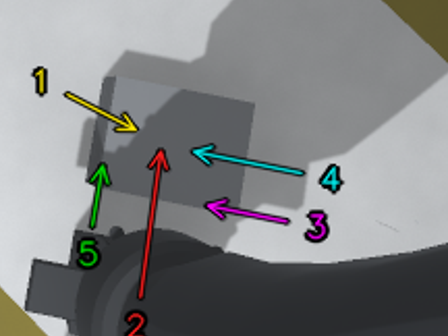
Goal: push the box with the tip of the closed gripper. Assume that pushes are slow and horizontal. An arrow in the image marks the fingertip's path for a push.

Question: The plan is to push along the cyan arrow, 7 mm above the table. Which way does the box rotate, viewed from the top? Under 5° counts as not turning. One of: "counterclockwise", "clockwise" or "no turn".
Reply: no turn
